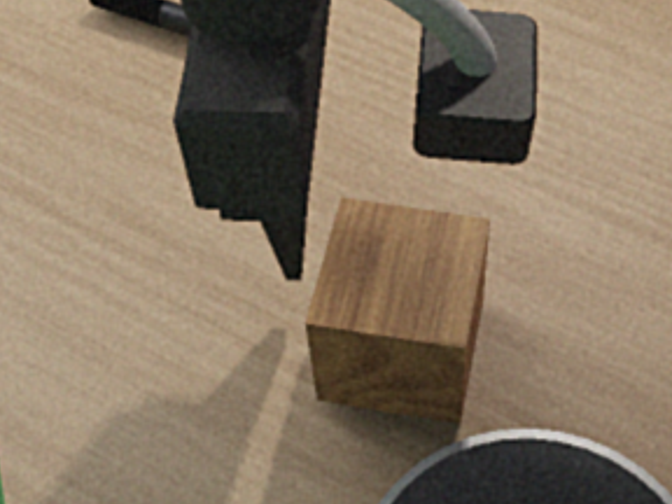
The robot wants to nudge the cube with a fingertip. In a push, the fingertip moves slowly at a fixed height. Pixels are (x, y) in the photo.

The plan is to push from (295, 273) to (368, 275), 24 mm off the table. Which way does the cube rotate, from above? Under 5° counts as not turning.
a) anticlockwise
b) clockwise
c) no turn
b
